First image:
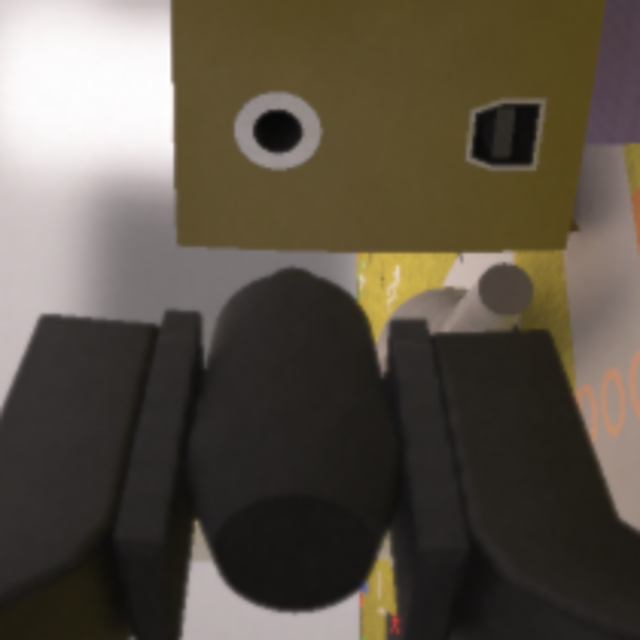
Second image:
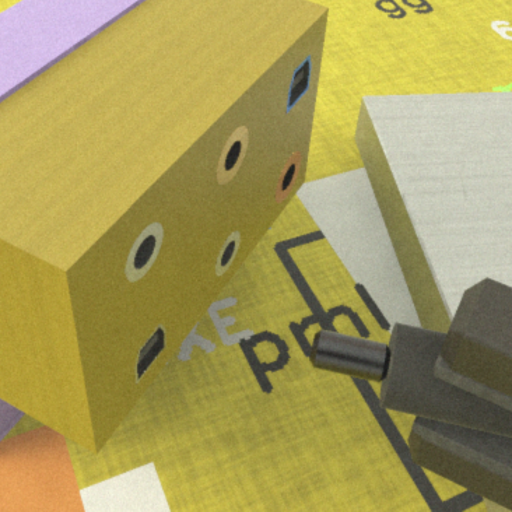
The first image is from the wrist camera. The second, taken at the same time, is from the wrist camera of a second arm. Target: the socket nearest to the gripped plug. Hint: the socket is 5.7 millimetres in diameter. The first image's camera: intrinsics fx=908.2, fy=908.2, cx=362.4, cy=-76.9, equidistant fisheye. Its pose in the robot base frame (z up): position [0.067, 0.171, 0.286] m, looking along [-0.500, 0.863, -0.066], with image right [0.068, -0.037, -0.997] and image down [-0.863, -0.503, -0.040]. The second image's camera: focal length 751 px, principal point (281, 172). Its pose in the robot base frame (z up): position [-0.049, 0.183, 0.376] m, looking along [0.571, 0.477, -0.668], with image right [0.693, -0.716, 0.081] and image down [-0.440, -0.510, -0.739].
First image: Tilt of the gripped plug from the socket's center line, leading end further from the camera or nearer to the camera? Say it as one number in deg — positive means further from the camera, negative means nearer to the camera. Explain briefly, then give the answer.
If it were straight, the gripped plug would be seen about 37° from end-on
It's seen about 21° from end-on
Its back end leans 37 - 21 = 16° nearer to the camera, so its leading end points further from the camera
So: 16
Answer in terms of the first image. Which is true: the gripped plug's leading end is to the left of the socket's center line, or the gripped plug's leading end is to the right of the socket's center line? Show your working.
Leading end at (293, 293), socket at (277, 131)
Gap along the axis ≈ 29.3 mm
Pushed straight in, it lands at (296, 139)
Its miss has a component of 19.2 px to the right
Scale that way ≈ 8.84 px/mm
Offset = 19.2 / 8.84 = 2.2 mm
So: Right
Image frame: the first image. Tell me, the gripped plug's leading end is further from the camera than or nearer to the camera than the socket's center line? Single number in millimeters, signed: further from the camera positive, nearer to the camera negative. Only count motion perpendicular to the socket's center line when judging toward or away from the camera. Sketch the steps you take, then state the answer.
The first image: leading end at (293, 293), socket at (277, 131)
The second image: leading end at (311, 347), socket at (144, 252)
Let g be the gap along the axis, d the offset away from the first image's camera, and s the offset to the right in the first image
s ≈ 2.2 mm
In the first image it looks 13.9 mm out along the axis: 0.45 g + 0.89 d - 0.02 s = 13.9
In the second image it looks 27.2 mm out along the axis: 0.91 g - 0.24 d + 0.33 s = 27.2
Solving: g = 29.3 mm, d = 0.8 mm
So: 0.8
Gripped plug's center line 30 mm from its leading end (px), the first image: (293, 484)
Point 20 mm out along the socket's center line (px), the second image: (259, 306)
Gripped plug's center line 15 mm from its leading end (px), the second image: (416, 370)
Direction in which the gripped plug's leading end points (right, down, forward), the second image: [-0.98, -0.20, 0.09]
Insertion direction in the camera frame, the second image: [-0.88, -0.36, 0.29]
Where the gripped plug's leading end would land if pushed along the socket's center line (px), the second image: (141, 265)
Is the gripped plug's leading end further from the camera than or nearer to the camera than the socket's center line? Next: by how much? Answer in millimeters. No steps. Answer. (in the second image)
Further, 1.3 mm
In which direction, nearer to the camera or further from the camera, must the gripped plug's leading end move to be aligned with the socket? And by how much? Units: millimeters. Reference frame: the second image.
Nearer, 1.3 mm
